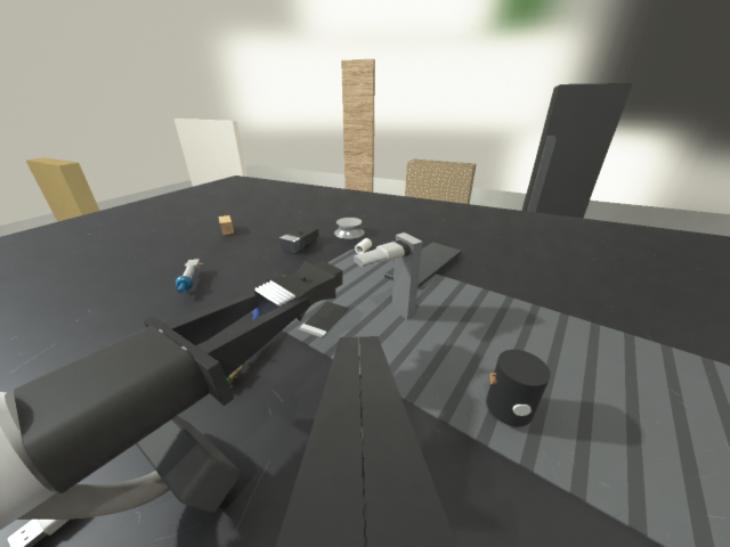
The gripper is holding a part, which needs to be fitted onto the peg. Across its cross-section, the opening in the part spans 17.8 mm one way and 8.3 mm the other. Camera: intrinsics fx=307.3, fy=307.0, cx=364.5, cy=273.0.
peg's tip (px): [358, 261]
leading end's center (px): [332, 272]
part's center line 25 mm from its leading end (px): [311, 284]
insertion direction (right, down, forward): [0.84, -0.27, 0.48]
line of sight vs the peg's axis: 62 deg
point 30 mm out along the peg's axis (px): [328, 270]
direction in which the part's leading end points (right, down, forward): [0.62, -0.39, 0.68]
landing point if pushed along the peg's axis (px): [360, 263]

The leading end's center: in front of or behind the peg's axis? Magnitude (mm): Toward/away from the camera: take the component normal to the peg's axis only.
Can't tell exactly from this view: probably between 7.0 mm in front and 2.0 mm behind. A closer look or another angle would help.

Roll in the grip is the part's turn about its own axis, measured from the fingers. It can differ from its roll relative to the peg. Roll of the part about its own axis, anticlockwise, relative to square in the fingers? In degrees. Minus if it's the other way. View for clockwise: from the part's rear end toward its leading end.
-14

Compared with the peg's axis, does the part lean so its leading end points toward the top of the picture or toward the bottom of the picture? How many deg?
up, 10 deg

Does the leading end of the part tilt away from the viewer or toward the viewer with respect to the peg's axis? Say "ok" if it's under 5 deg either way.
away

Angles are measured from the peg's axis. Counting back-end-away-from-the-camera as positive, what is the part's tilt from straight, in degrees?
-16 degrees
